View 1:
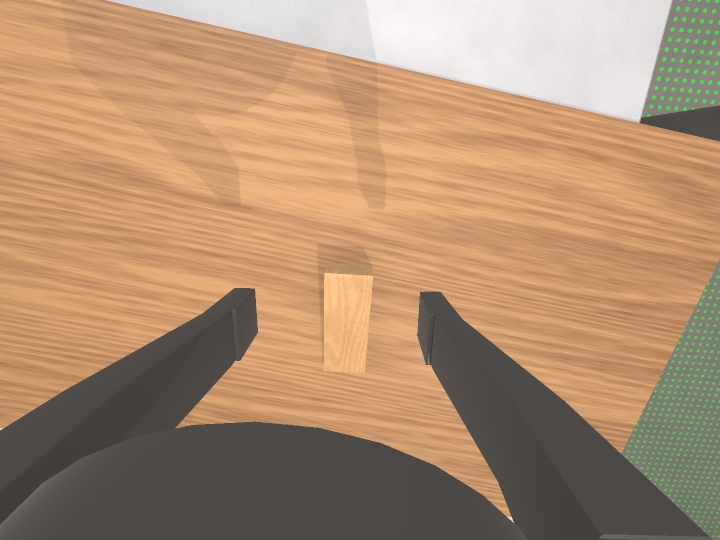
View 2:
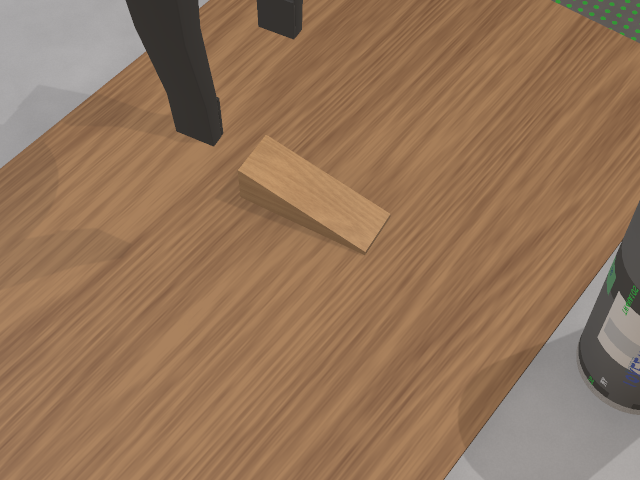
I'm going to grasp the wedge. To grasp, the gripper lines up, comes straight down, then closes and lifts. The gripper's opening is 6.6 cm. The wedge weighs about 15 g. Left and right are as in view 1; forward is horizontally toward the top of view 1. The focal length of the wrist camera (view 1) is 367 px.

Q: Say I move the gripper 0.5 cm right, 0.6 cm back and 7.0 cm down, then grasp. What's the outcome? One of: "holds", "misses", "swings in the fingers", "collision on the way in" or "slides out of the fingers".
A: holds

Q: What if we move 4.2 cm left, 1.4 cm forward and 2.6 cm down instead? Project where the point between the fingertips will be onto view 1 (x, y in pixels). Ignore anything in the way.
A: (252, 262)

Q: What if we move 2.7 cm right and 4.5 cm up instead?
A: (420, 374)
